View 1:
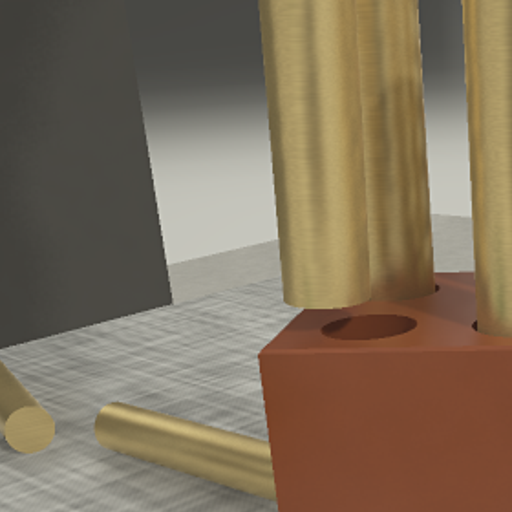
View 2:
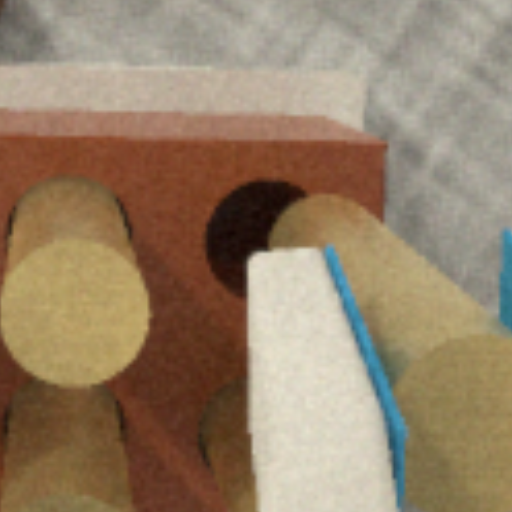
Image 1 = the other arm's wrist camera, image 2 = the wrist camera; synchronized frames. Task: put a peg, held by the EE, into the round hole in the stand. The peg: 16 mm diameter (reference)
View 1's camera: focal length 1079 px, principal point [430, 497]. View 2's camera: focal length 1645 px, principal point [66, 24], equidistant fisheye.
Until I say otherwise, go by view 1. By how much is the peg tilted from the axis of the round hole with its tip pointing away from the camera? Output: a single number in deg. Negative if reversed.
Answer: +0.3
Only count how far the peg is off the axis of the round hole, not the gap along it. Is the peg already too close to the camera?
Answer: No
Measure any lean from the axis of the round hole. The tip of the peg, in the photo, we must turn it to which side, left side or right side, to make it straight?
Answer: right
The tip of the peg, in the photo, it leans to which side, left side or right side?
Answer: left
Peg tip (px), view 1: [327, 298]
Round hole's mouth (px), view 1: [368, 326]
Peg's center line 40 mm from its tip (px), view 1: [311, 62]
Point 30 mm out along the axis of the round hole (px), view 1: [354, 156]
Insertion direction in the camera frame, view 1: [0.06, 0.91, 0.40]
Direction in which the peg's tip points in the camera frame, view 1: [0.03, 0.91, 0.41]
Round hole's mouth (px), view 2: [267, 241]
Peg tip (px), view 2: [324, 251]
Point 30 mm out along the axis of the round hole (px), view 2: [298, 276]
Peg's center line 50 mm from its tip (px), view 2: [384, 321]
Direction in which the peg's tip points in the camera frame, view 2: [0.03, -0.02, 1.00]
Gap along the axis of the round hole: 5.4 mm
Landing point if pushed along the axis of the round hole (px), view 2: [318, 245]
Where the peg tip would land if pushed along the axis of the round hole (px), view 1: [330, 326]
